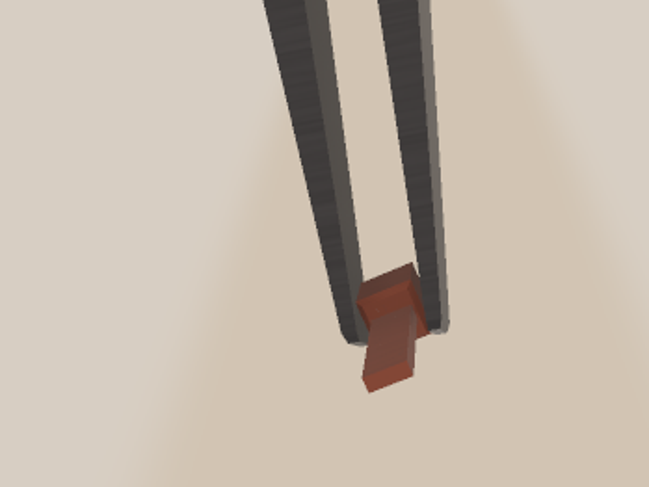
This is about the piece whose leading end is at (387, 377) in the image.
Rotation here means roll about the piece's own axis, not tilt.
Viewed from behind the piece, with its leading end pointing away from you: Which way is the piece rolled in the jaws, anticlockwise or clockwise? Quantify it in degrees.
Clockwise, 13°
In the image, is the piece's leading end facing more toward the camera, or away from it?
Toward
